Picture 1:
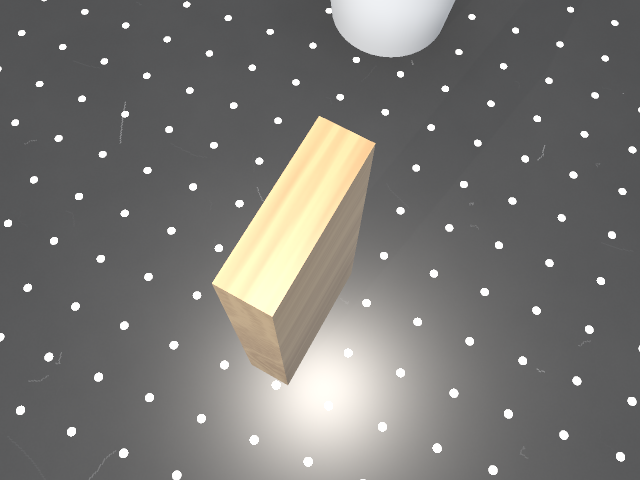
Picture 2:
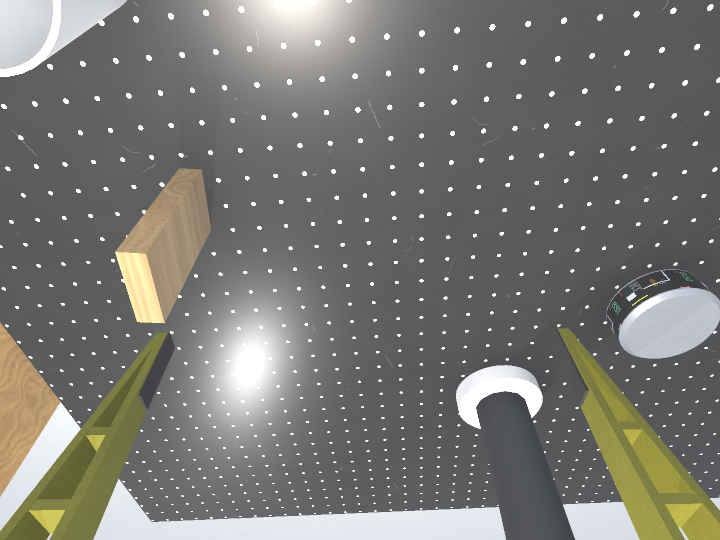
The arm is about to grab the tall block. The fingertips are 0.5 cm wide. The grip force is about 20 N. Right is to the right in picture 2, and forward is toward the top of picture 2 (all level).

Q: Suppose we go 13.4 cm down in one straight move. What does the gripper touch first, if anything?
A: Nothing
